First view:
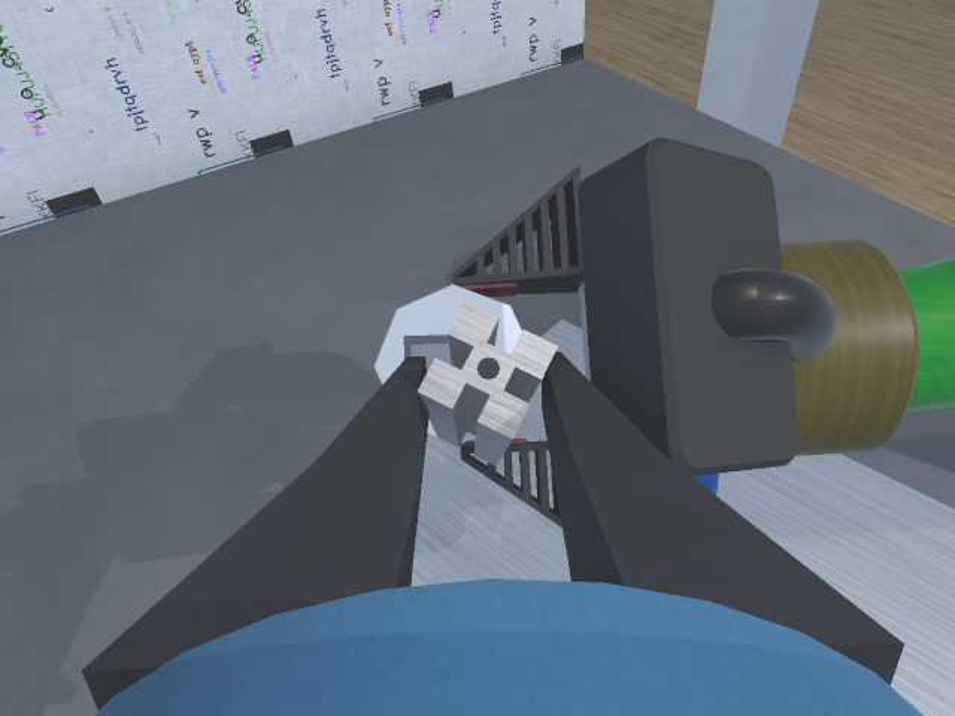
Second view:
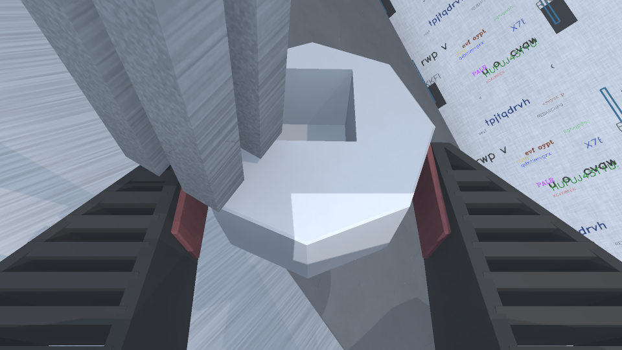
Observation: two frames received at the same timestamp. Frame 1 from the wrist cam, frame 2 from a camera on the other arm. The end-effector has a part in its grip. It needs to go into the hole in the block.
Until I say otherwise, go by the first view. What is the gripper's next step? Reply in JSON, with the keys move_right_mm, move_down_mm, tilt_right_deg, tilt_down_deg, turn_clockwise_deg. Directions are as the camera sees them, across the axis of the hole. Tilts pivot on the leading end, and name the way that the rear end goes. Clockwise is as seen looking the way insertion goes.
{"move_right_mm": -14.1, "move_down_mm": -17.6, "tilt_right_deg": -2, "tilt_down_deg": 7, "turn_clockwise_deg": -28}

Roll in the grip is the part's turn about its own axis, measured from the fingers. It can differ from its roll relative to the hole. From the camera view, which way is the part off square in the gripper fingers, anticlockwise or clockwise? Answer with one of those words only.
clockwise

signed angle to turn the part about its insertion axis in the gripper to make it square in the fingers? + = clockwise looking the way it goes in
-28°

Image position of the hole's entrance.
(436, 366)

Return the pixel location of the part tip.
(481, 422)

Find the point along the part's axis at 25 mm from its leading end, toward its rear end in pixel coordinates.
(482, 410)

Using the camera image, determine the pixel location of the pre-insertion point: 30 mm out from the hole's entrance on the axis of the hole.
(428, 355)

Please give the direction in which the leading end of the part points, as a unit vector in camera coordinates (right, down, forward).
[-0.02, 0.22, 0.98]

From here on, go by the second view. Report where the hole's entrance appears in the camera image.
(306, 102)

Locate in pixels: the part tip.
(207, 143)

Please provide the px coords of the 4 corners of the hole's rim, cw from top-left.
(263, 68), (352, 69), (356, 141), (253, 139)

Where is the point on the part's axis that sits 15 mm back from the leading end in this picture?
(192, 86)

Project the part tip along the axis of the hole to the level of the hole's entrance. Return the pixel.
(211, 152)

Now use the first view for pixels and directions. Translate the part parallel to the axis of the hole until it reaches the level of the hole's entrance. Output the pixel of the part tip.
(481, 422)

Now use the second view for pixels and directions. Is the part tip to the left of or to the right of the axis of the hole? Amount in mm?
Left, 20.8 mm

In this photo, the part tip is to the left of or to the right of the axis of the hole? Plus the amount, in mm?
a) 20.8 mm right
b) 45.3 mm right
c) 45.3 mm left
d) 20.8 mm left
d
